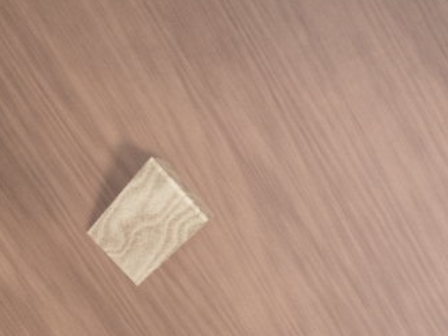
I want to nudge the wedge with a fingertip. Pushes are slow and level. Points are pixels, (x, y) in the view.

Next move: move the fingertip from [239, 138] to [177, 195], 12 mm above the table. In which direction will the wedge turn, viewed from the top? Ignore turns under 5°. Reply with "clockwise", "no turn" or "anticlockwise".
no turn
